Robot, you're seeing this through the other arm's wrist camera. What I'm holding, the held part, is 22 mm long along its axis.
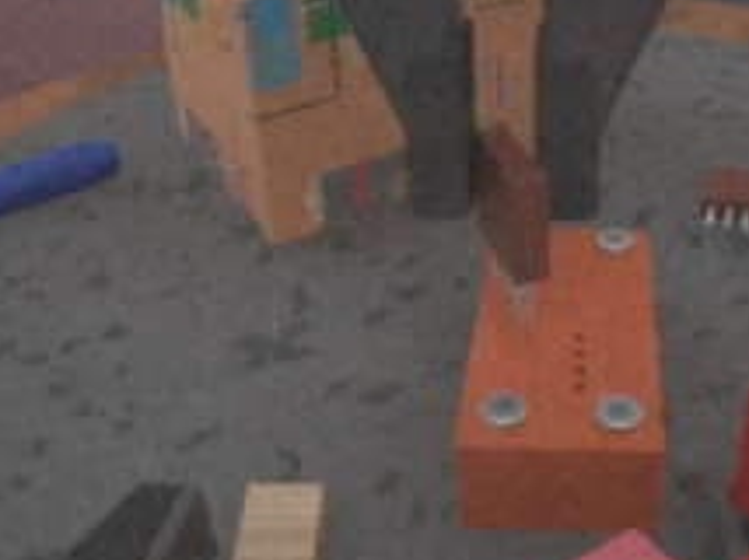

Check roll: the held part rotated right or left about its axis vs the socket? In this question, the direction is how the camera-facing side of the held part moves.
Right
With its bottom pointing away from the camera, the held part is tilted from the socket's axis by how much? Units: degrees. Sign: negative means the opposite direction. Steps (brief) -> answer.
Bottom at (513, 300)
20 mm back along its center line: (509, 167)
If it were straight, that would be at (509, 165)
The difference has a component of 1.5 px towards the camera
At about 3.66 px/mm, that's 1.5 / 3.66 = 0.4 mm
Its back end leans asin(0.4 / 20) = 1° that way, so its bottom points away from the camera
Answer: 1
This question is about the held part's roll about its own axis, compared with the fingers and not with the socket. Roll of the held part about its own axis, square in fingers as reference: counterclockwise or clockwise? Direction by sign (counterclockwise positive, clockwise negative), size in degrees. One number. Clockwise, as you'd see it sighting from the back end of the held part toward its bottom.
24
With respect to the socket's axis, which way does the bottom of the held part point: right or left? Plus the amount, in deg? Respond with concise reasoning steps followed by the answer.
Bottom at (513, 300)
20 mm back along its center line: (509, 167)
If it were straight, that would be at (509, 165)
The difference has a component of 0.2 px left
At about 8.17 px/mm, that's 0.2 / 8.17 = 0.0 mm
Its back end leans asin(0.0 / 20) = 0° that way
Answer: 0°
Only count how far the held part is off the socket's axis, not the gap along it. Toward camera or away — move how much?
5.6 mm toward the camera.
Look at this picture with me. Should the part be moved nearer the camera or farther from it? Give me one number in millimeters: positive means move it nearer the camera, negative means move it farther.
+5.6 mm
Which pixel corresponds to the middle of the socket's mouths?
(579, 360)
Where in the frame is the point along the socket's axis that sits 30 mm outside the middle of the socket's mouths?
(583, 155)
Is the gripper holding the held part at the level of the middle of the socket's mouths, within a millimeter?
No
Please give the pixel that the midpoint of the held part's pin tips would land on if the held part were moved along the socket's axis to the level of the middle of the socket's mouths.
(514, 335)
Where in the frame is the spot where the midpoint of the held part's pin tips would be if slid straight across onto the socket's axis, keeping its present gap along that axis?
(579, 324)
